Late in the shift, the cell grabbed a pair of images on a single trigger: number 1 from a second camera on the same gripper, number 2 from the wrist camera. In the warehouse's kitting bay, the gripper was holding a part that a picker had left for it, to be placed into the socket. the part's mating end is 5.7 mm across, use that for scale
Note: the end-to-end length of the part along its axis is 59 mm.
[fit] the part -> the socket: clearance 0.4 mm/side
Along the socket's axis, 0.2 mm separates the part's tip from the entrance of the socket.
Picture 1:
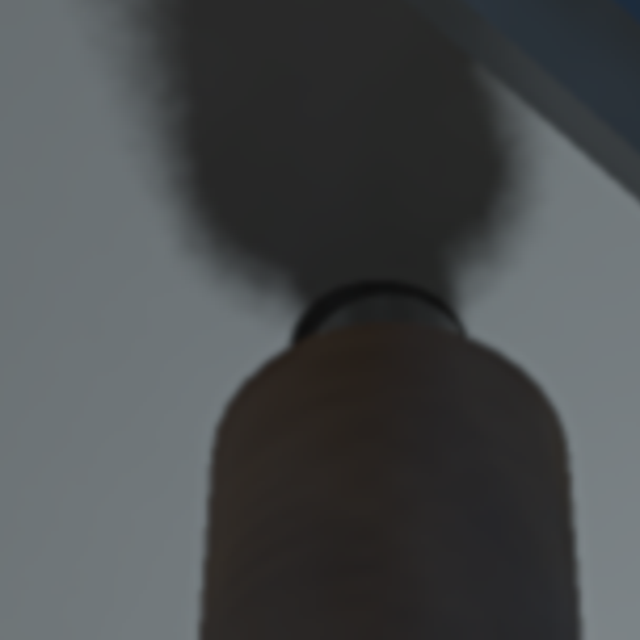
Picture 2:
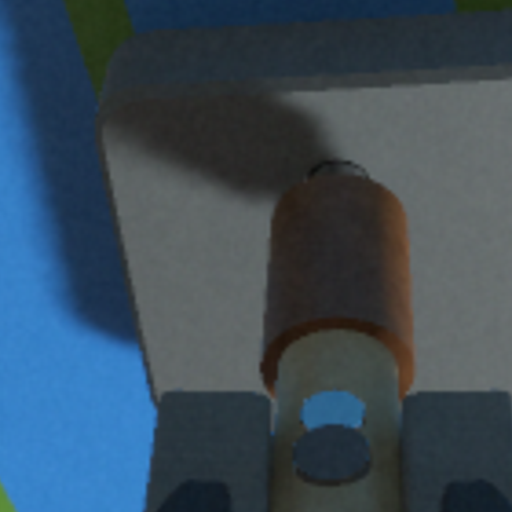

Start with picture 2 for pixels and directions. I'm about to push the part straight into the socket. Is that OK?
Yes. It's lined up and straight, so slide it straight in.
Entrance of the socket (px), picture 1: (379,353)
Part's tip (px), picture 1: (389,356)
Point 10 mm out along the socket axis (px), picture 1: (379,546)
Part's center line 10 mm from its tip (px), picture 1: (390,548)
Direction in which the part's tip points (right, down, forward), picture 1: [0.01, -0.42, 0.91]
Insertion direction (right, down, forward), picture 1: [0.01, -0.43, 0.91]
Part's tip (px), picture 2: (339,185)
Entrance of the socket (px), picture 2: (337,187)
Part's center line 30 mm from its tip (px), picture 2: (337,426)
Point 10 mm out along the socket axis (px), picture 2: (337,257)
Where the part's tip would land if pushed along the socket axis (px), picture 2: (339,184)
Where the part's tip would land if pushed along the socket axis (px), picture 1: (389,353)

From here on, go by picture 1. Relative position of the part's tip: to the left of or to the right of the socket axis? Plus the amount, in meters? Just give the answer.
0.000 m
